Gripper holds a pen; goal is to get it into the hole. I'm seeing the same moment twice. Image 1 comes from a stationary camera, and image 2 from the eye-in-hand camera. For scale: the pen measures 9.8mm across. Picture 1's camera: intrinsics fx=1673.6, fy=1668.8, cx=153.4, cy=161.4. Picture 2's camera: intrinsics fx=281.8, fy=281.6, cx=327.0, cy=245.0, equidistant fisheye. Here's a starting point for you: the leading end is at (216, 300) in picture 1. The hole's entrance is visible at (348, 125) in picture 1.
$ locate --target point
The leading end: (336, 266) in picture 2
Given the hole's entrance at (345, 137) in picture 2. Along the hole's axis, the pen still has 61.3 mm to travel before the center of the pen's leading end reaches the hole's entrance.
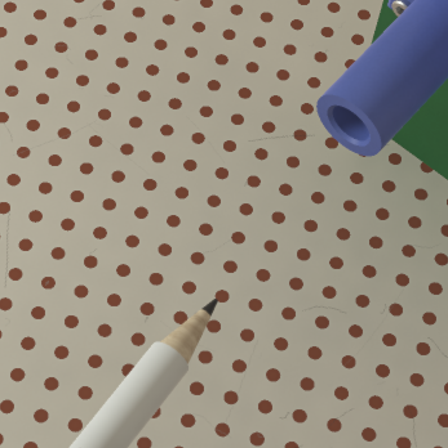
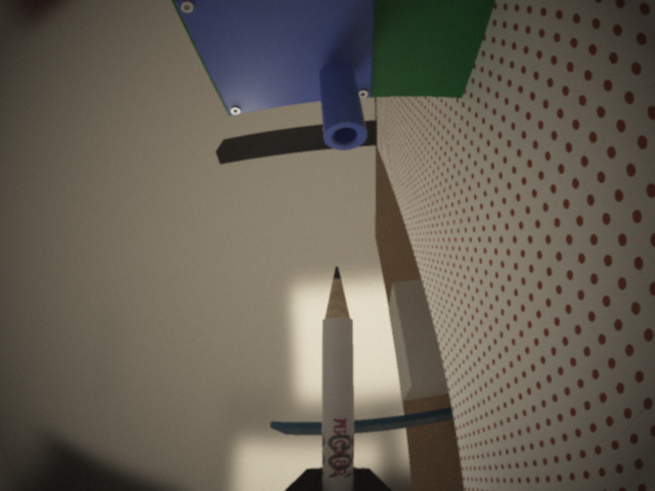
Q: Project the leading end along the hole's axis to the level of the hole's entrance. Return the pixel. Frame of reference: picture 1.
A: (378, 126)
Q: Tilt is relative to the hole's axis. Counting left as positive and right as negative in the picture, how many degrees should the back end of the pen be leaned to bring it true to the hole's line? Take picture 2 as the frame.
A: -3°
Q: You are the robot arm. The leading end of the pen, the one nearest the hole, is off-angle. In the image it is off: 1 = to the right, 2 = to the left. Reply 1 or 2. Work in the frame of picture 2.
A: 1
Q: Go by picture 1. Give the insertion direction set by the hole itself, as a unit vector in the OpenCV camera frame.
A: [0.65, -0.65, 0.40]
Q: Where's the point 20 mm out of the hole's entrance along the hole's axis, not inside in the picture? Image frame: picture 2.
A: (350, 173)
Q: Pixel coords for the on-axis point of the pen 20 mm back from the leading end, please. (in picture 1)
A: (165, 364)
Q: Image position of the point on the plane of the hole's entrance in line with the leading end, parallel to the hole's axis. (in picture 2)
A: (325, 127)
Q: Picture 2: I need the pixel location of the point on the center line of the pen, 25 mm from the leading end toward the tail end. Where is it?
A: (337, 341)
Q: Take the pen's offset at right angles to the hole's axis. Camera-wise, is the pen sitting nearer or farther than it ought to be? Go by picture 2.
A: nearer
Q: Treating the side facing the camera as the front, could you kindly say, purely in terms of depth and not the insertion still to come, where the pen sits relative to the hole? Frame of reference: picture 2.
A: In front of it
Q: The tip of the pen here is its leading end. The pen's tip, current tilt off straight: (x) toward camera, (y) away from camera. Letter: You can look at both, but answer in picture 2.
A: y
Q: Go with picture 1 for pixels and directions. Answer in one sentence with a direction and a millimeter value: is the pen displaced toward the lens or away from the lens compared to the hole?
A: It is displaced 10 mm toward the lens.
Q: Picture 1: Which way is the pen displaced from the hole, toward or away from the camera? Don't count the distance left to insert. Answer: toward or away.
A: toward
